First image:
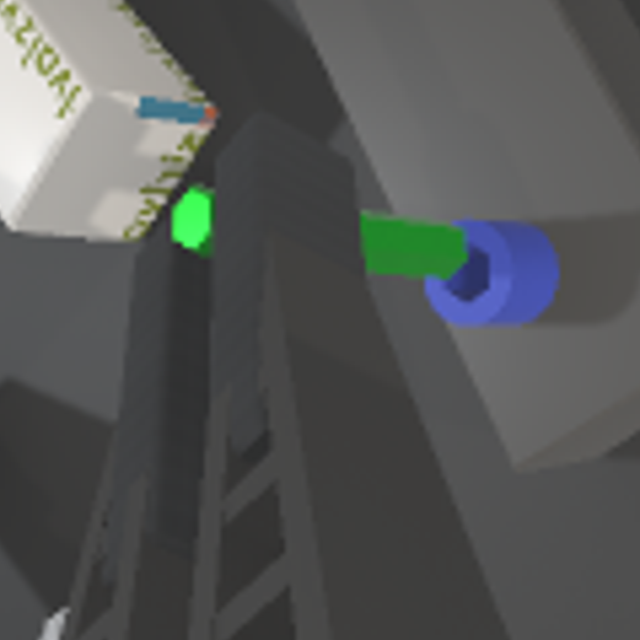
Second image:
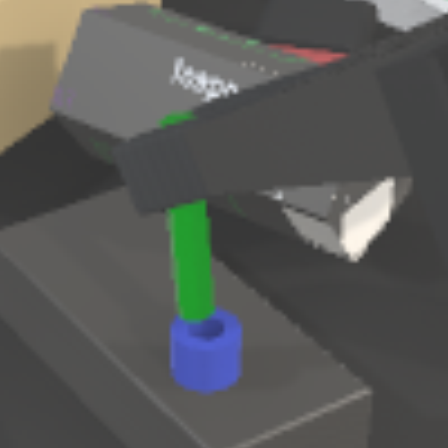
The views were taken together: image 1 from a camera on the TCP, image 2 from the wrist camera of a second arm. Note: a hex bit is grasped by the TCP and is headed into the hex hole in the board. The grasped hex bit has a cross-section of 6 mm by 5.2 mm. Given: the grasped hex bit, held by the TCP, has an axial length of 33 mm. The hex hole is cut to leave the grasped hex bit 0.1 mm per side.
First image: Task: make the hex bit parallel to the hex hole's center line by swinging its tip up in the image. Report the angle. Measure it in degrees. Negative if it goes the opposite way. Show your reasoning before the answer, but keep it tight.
Tip at [447, 249]
30 mm back along its center line: [216, 222]
If it were straight, that would be at [233, 238]
The difference has a component of 16.0 px up in the image
At about 11.74 px/mm, that's 16.0 / 11.74 = 1.4 mm
Its back end leans asin(1.4 / 30) = 3° that way, so its tip points down in the image
So: 3
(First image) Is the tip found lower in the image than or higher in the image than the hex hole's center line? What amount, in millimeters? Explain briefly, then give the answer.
Tip at [447, 249], hex hole at [467, 272]
Gap along the axis ≈ 1.2 mm
Pushed straight in, it lands at [455, 250]
Its miss has a component of 22.3 px up in the image
Scale that way ≈ 10.03 px/mm
Offset = 22.3 / 10.03 = 2.2 mm
So: higher, 2.2 mm
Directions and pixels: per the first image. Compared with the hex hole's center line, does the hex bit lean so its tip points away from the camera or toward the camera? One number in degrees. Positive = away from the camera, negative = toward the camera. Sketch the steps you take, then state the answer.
Tip at [447, 249]
30 mm back along its center line: [216, 222]
If it were straight, that would be at [233, 238]
The difference has a component of 19.3 px away from the camera
At about 8.5 px/mm, that's 19.3 / 8.5 = 2.3 mm
Its back end leans asin(2.3 / 30) = 4° that way, so its tip points toward the camera
So: -4
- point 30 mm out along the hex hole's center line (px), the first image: [255, 266]
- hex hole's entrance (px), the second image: [206, 328]
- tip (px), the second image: [195, 313]
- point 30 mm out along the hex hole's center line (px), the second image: [208, 157]
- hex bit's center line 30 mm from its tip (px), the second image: [180, 137]
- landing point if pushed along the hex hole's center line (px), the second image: [195, 319]
